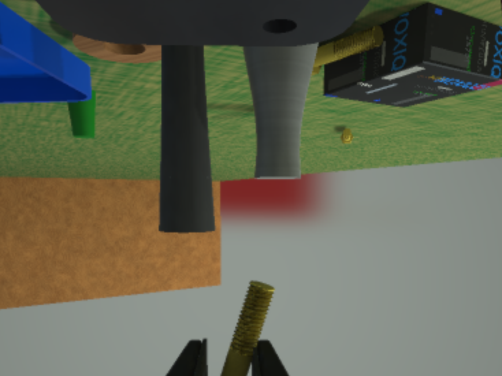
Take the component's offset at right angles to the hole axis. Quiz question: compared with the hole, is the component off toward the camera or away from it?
Away from it
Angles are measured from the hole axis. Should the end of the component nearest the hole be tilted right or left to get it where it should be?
left
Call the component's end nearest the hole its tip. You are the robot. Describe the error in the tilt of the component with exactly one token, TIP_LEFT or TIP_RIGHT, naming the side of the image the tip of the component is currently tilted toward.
TIP_RIGHT
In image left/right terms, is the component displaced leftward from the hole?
Yes
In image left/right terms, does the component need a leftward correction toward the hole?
No
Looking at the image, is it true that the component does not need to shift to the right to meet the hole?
No
